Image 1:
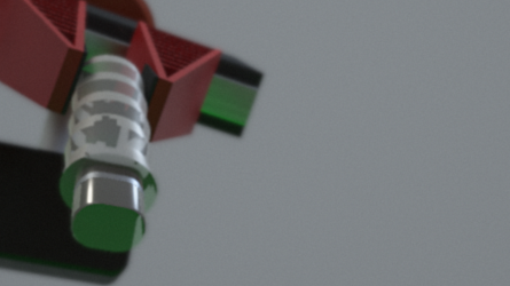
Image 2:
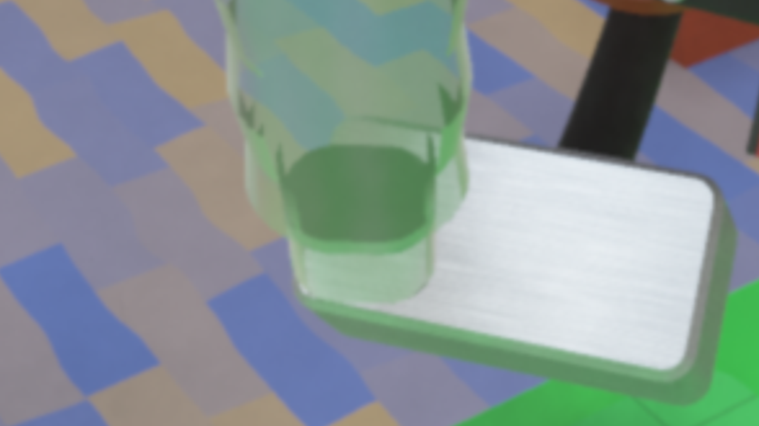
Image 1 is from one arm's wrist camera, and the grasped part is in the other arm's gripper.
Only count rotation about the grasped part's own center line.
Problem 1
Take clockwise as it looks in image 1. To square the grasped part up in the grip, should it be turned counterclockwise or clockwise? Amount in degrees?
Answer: Clockwise, 7.1°
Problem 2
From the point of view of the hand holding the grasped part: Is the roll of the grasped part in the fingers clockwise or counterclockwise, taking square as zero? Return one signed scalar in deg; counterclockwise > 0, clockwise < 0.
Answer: -7.1
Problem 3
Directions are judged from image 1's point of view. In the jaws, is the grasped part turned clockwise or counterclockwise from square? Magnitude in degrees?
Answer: Counterclockwise, 7.1°
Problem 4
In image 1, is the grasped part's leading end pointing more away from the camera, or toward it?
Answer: Toward
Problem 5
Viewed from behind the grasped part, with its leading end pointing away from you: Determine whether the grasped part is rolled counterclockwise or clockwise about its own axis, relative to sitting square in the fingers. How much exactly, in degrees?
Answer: Clockwise, 7.1°
